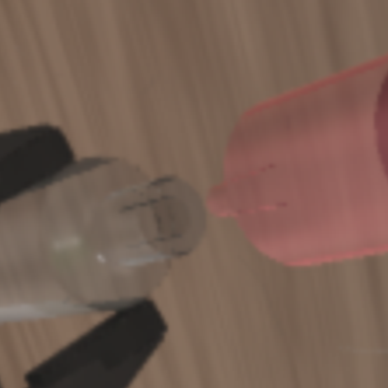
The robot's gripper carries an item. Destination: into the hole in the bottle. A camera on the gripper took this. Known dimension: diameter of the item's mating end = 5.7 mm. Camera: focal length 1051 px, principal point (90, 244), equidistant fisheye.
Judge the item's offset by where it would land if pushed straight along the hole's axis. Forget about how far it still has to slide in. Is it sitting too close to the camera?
Yes
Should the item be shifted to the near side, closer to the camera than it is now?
No
